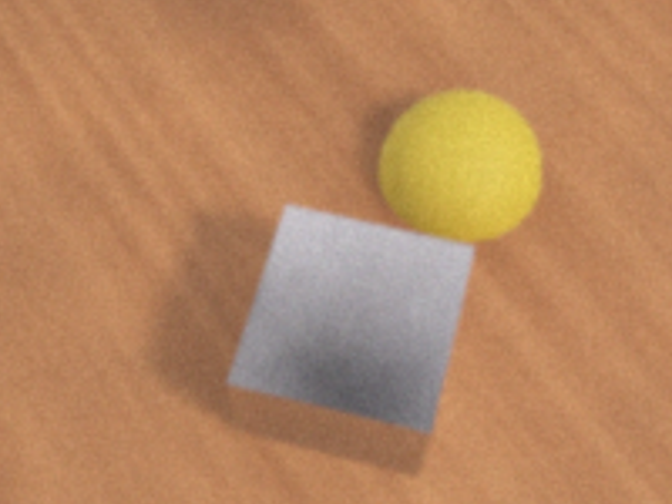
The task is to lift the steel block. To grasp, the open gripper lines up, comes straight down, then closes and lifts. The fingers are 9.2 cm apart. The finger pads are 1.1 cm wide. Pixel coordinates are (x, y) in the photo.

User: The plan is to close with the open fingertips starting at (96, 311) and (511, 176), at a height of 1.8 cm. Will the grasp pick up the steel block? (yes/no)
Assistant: no
